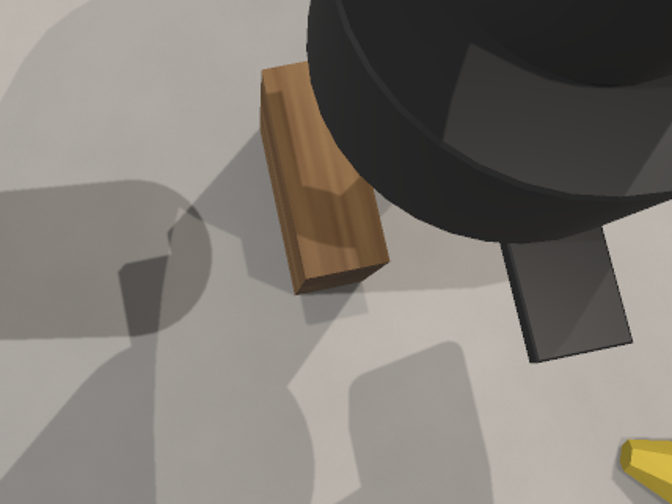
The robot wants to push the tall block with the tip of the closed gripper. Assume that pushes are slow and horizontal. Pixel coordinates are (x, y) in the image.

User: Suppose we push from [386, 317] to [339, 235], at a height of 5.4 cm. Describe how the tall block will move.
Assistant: It slides along with almost no turn.
